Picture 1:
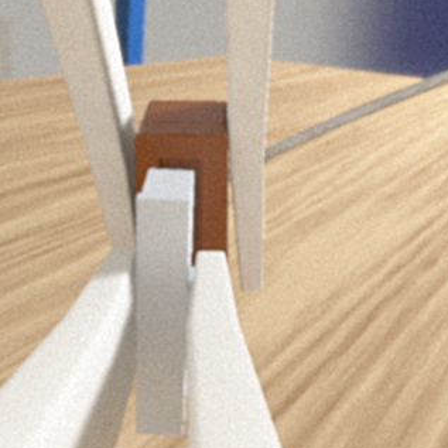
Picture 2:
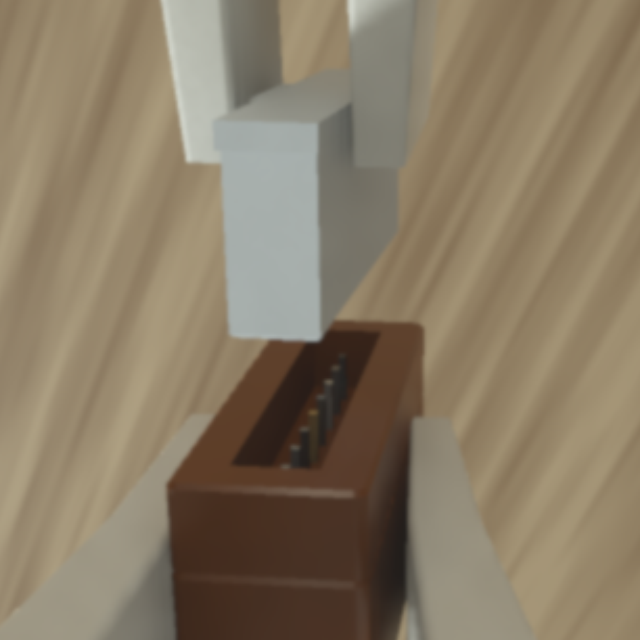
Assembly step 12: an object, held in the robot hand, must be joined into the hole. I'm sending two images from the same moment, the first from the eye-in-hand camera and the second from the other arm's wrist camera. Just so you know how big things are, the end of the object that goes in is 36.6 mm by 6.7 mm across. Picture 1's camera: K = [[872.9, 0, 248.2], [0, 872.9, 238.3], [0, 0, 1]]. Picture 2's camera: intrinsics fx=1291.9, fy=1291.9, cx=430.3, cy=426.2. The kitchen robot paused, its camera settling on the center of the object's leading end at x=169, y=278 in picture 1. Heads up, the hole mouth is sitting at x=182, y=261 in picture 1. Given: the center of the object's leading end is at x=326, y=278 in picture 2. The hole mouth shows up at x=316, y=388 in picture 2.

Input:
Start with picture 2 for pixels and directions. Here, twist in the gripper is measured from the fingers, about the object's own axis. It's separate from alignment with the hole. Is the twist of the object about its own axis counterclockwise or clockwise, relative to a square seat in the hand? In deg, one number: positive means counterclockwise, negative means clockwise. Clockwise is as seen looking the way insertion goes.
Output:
-2
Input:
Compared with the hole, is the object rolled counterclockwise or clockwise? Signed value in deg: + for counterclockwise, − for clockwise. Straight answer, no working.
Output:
-2
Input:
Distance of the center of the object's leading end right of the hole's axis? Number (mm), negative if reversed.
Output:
1
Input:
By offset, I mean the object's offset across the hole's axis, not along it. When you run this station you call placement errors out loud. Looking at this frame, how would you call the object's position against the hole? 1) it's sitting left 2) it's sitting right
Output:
2
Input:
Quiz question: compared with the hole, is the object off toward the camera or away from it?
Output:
Toward it
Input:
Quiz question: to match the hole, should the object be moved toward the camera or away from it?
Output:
Away from it
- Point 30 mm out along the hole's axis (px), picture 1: x=168, y=348
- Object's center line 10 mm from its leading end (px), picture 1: x=164, y=306
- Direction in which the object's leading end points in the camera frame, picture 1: [-0.01, -0.38, 0.92]
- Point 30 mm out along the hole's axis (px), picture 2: x=309, y=37
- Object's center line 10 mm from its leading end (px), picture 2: x=324, y=159
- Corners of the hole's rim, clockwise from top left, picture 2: x=313, y=329, x=381, y=331, x=320, y=469, x=229, y=465
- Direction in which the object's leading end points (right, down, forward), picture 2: [-0.01, 0.94, 0.35]
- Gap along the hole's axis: 11 mm
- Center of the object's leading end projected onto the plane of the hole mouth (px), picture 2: x=328, y=395
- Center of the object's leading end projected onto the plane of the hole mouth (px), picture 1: x=174, y=252
